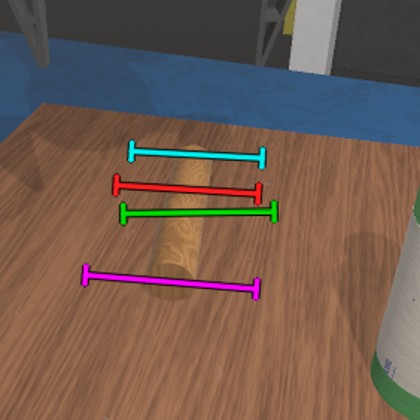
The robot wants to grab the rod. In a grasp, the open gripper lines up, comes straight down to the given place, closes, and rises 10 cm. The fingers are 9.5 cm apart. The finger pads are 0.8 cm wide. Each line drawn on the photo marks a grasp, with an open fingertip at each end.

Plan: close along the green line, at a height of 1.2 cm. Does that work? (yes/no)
yes
